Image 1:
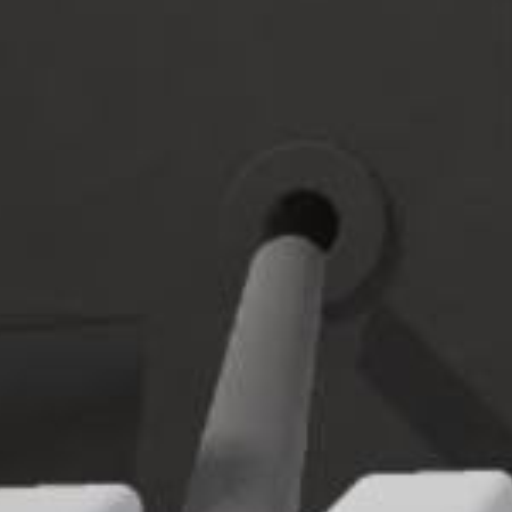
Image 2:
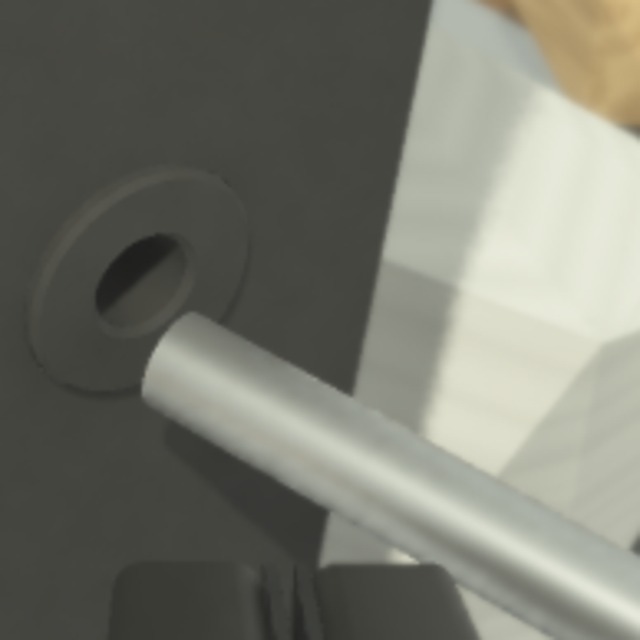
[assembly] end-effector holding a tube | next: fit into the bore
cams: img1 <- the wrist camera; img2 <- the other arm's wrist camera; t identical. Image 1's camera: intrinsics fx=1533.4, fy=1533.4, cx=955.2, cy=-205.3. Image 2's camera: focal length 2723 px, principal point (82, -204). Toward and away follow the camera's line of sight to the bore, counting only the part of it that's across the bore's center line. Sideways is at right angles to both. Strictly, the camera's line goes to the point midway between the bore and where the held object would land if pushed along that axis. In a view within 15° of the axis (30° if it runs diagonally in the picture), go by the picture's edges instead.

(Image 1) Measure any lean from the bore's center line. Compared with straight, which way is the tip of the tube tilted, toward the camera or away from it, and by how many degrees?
Away from the camera, 18.2°

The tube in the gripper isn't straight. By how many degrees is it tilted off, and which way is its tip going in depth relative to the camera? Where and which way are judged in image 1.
18.2°, tip away from the camera

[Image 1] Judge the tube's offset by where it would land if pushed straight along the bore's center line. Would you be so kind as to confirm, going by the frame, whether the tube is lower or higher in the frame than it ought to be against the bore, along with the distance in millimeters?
Lower, 2.6 mm

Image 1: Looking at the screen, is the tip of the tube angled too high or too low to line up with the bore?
Too high
